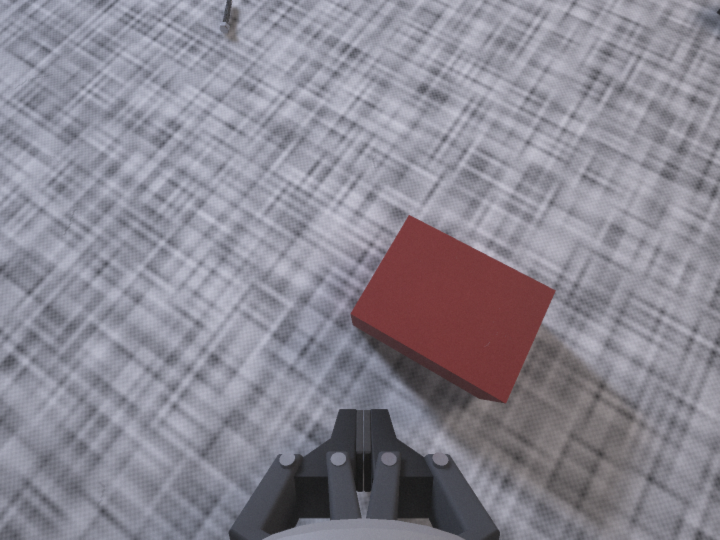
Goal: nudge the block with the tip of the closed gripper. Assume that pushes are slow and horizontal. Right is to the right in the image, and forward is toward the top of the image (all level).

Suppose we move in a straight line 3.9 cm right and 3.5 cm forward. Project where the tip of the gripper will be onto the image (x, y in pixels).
(463, 331)

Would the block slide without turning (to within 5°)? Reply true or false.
false

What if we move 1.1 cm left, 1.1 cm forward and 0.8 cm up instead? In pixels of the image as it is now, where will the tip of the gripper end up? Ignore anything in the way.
(333, 398)
